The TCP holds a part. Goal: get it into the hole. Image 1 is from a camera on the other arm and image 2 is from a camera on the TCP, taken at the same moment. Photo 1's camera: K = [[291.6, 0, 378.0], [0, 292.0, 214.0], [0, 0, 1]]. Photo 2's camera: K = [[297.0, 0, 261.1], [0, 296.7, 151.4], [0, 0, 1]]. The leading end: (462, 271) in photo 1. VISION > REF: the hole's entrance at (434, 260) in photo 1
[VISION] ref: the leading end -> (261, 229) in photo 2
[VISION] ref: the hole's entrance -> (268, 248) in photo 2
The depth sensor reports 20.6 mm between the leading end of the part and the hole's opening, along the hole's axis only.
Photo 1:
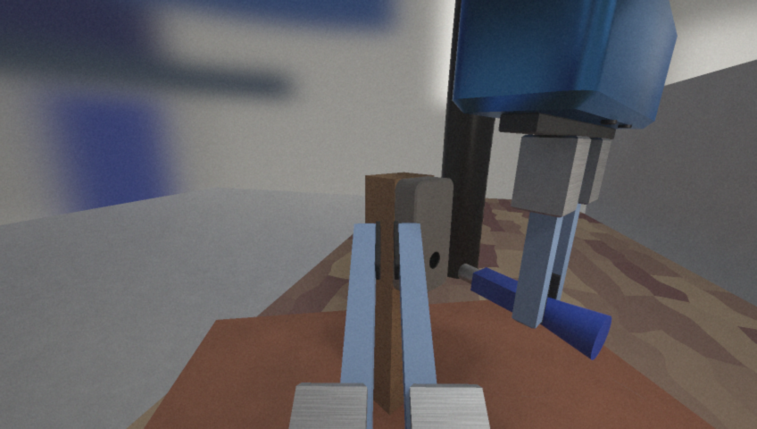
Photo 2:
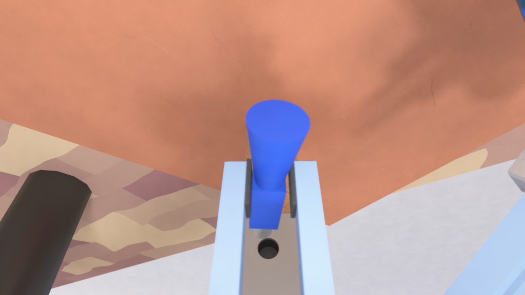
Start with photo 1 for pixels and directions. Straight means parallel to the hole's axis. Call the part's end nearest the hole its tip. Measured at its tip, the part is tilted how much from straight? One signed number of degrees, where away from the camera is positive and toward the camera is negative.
+4°

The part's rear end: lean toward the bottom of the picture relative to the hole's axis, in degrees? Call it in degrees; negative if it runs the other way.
5

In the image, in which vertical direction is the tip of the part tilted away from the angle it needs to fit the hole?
Up

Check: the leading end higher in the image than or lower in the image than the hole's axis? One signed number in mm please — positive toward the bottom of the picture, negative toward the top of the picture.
0.5

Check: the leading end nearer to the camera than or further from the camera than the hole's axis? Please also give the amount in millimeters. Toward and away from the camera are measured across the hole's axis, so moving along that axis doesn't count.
3.9 mm further
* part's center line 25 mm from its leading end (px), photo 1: (497, 287)
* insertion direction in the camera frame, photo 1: [-0.68, -0.18, 0.71]
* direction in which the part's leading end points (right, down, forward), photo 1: [-0.60, -0.25, 0.76]
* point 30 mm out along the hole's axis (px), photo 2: (267, 225)
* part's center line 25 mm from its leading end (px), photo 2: (265, 204)
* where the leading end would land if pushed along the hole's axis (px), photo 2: (262, 244)
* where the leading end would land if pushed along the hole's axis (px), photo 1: (437, 261)

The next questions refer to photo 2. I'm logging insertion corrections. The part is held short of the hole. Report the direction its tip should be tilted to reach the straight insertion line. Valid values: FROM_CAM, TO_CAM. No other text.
FROM_CAM

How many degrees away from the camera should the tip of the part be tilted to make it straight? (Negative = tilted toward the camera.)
3°

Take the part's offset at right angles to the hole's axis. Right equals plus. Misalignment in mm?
-3.2 mm
